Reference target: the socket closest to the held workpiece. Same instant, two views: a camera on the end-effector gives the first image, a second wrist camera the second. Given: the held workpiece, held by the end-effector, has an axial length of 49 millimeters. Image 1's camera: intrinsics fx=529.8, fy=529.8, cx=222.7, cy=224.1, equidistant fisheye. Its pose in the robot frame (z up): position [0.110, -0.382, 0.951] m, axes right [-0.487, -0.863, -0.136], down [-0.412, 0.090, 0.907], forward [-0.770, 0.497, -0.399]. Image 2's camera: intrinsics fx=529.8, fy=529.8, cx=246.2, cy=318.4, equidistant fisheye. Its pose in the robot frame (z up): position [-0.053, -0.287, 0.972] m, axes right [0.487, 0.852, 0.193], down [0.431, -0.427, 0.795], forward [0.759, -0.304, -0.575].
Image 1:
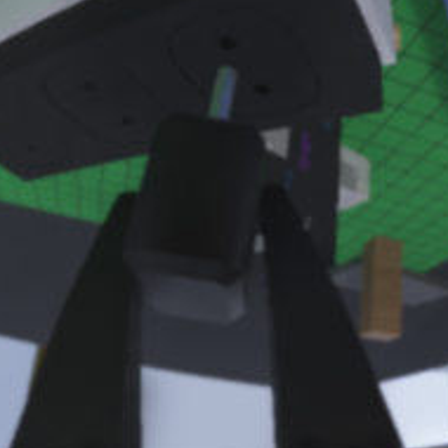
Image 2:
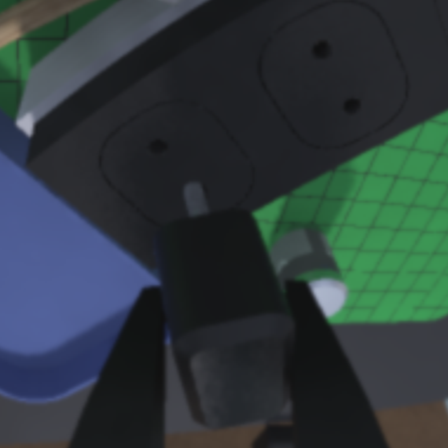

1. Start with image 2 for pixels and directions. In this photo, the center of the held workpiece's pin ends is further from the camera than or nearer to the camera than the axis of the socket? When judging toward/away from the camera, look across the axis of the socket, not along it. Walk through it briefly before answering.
Image 2: leading end at (196, 217), socket at (179, 171)
Image 1: leading end at (229, 97), socket at (245, 68)
Let g be the gap along the axis, d the offset away from image 2's camera, and s the offset to the right in image 2
s ≈ 2.2 mm
In image 2 it looks 12.1 mm out along the axis: 0.61 g + 0.79 d - 0.01 s = 12.1
In image 1 it looks 7.2 mm out along the axis: 0.76 g - 0.65 d + 0.07 s = 7.2
Solving: g = 13.5 mm, d = 4.9 mm
Answer: further

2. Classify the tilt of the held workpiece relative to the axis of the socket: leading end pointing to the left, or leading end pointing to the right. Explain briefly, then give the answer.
Leading end at (196, 217)
30 mm back along its center line: (221, 312)
If it were straight, that would be at (215, 314)
The difference has a component of 5.6 px to the right
At about 4.78 px/mm, that's 5.6 / 4.78 = 1.2 mm
Its rear end leans asin(1.2 / 30) = 2° that way, so its leading end points to the left
Answer: left

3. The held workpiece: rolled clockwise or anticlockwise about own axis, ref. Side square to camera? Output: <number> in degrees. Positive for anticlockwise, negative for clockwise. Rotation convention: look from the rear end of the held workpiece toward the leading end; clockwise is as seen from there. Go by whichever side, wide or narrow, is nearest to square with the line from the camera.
-4

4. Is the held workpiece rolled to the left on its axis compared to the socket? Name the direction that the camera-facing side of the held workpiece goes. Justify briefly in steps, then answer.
Across its leading end, its midline runs from (188, 219) to (205, 216)
Matched to the socket, that would run from (190, 222) to (203, 213)
So it's rolled about 27° to the right
Answer: no
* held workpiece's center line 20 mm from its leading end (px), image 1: (213, 171)
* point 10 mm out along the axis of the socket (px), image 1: (241, 99)
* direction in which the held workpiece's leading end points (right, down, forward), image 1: [0.17, -0.91, 0.38]
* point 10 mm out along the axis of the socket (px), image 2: (183, 195)
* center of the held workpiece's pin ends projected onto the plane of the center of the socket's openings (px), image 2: (190, 183)
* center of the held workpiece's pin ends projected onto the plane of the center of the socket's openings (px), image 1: (236, 55)
